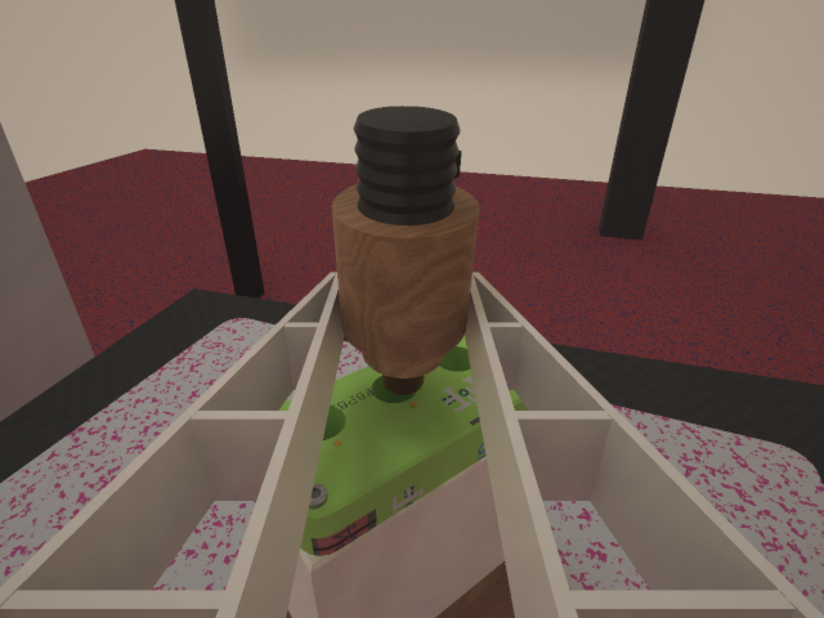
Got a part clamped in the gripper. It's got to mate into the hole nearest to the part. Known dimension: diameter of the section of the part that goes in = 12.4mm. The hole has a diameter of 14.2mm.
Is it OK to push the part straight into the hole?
Not yet. Tilt the part's top 5 degrees away from the camera, pivoting on its leading end. Shift the part 2.7 mm left and 2.4 mm away from the camera. Then slide it straight in.
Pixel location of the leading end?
(403, 380)
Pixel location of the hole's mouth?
(394, 387)
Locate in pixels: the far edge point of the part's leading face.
(402, 367)
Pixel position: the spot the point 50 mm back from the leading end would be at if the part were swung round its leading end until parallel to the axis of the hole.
(402, 222)
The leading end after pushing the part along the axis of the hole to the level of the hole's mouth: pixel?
(403, 392)
